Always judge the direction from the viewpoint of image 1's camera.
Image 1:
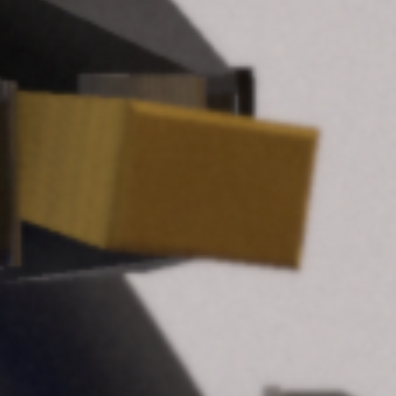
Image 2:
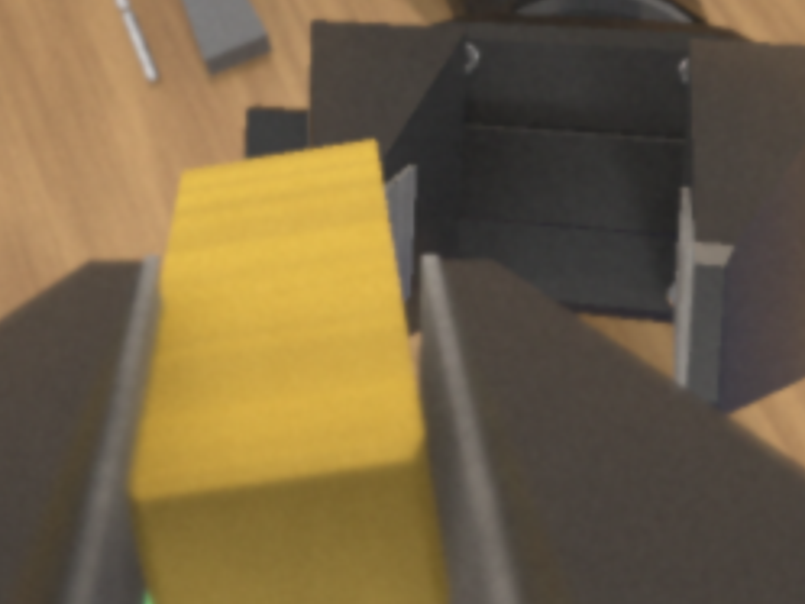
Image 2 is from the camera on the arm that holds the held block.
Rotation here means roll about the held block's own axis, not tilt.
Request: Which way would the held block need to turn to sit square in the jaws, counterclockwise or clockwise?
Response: Counterclockwise
